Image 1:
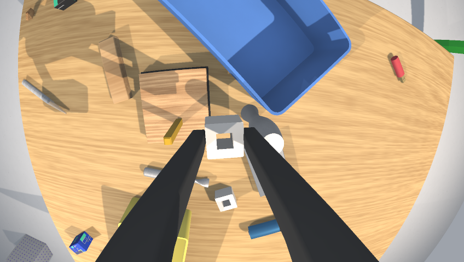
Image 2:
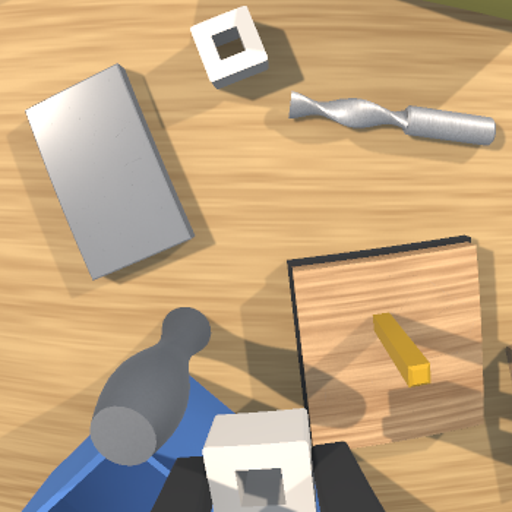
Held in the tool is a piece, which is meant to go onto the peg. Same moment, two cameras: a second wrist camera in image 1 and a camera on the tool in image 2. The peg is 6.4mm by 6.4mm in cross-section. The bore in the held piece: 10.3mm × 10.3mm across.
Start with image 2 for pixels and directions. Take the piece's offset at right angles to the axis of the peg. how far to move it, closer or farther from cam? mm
closer, 3 mm

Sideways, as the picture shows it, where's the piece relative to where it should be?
Too far left
